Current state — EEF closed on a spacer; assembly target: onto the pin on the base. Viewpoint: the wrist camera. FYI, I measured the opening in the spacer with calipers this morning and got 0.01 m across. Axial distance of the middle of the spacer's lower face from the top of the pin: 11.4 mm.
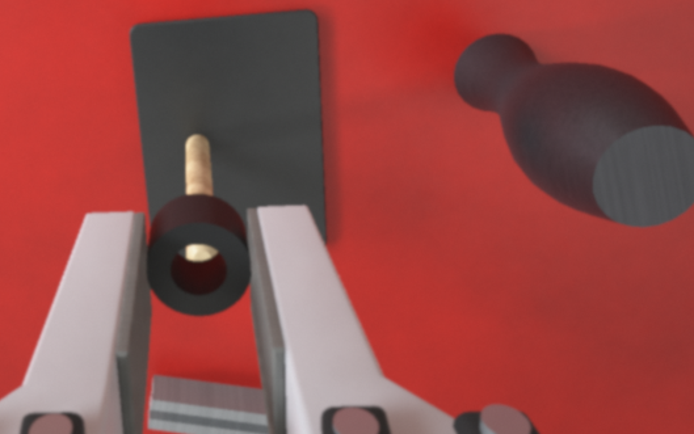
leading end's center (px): [197, 237]
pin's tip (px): [202, 258]
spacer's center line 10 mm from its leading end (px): [198, 266]
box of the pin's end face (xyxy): [193, 250, 211, 266]
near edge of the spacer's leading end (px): [196, 192]
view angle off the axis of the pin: 32°
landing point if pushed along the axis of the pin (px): [196, 208]
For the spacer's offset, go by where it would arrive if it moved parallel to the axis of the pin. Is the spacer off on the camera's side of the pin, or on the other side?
the camera's side
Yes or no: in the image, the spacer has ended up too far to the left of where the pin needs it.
Yes
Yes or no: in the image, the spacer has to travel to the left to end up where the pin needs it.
No
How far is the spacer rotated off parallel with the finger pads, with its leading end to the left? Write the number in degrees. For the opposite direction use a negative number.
0
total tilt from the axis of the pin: 0°
